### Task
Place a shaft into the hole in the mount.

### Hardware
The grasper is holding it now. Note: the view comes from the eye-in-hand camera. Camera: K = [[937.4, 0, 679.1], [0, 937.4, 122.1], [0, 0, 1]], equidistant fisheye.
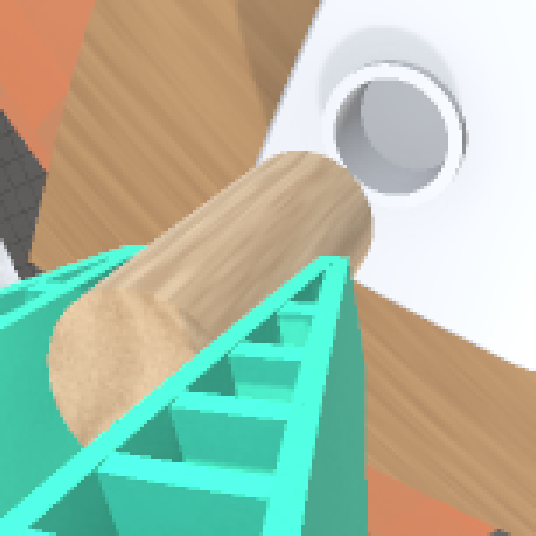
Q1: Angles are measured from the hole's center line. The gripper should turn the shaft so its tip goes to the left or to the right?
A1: So the tip goes to the right.

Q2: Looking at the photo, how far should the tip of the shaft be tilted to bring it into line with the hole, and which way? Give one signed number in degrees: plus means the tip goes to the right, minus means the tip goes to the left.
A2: 6.4°

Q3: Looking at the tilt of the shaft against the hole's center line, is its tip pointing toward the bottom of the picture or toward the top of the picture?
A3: Down
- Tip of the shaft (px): (303, 221)
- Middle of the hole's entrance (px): (390, 137)
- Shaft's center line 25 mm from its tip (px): (242, 285)
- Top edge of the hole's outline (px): (385, 78)
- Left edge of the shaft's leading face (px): (237, 221)
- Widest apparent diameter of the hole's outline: 121 px
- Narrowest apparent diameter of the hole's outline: 109 px
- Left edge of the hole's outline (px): (334, 137)
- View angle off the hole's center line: 24.6°
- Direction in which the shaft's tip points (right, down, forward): [-0.10, -0.19, 0.98]
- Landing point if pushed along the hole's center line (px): (391, 138)
